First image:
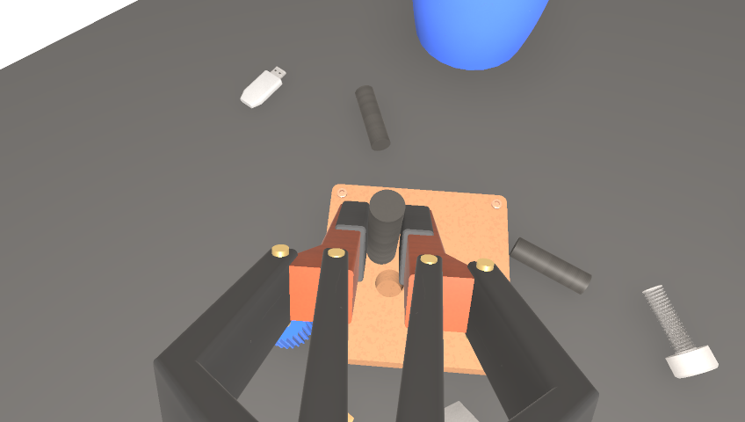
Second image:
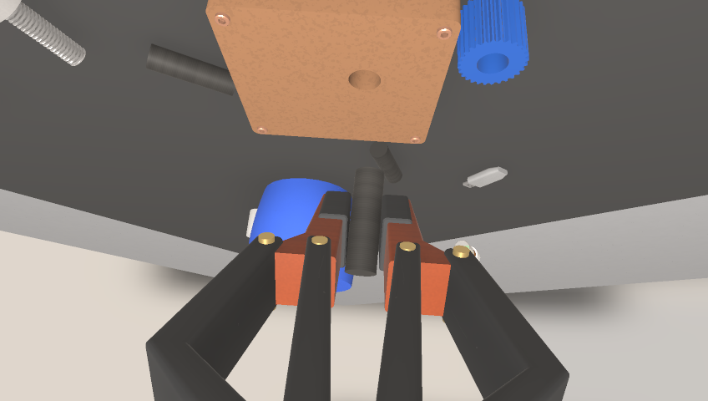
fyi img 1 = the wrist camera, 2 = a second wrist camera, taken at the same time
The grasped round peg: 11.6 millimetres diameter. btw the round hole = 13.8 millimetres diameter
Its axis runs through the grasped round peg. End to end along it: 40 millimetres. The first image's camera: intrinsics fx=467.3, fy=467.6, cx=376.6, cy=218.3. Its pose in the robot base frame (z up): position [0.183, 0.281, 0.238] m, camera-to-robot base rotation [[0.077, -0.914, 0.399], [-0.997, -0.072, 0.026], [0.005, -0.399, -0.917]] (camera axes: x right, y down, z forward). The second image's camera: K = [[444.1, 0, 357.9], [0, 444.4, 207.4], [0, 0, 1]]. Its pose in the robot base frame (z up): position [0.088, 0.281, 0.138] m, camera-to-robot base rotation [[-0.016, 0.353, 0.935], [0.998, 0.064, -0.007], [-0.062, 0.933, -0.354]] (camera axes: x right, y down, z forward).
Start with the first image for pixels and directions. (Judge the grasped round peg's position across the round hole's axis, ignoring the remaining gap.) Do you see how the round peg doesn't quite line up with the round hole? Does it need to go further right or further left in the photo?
It needs to go further right.
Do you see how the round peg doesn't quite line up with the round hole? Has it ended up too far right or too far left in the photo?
It's ended up too far left.
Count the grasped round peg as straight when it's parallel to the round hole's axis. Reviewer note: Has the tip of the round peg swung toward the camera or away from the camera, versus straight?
The tip has swung 2° toward the camera.
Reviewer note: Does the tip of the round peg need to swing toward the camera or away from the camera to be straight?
The tip needs to swing 2° away from the camera.
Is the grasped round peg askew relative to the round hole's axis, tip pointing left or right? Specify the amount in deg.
Left, 2°
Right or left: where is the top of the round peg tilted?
right
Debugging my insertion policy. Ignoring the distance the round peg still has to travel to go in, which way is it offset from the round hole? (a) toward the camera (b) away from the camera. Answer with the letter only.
b
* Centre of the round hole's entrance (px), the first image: [389, 283]
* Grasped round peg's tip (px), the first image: [381, 250]
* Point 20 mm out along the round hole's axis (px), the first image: [390, 270]
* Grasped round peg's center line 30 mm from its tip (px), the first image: [385, 218]
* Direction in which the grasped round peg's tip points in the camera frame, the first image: [-0.04, 0.42, 0.90]
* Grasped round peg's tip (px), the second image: [369, 173]
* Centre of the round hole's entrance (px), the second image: [364, 80]
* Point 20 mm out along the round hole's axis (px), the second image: [361, 121]
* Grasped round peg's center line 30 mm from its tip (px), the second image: [362, 247]
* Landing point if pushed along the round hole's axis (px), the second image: [375, 82]
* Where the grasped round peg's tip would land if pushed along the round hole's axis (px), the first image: [380, 280]
